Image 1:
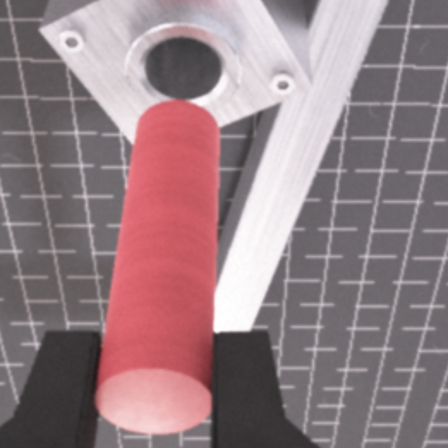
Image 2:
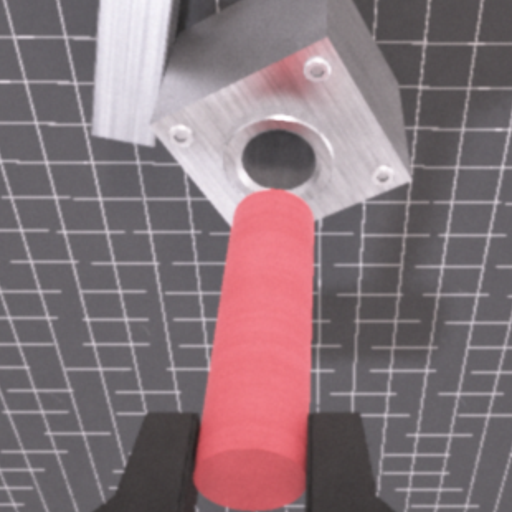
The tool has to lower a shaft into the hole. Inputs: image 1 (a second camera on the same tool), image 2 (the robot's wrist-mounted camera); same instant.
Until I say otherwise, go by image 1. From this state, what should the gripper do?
It's lined up and straight, so slide it straight in.
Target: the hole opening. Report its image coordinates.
(183, 73)
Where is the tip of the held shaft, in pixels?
(177, 132)
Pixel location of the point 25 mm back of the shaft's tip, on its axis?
(170, 221)
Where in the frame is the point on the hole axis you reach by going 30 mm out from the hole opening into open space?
(174, 162)
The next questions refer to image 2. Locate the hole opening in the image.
(278, 164)
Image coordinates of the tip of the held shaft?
(273, 221)
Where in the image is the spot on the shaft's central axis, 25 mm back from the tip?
(266, 306)
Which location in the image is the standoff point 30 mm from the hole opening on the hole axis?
(271, 250)
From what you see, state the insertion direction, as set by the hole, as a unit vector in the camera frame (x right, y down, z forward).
[0.00, -0.62, 0.78]
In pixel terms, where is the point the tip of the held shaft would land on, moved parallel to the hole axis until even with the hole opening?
(278, 164)
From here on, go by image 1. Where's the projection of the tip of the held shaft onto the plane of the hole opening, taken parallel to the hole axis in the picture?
(183, 73)
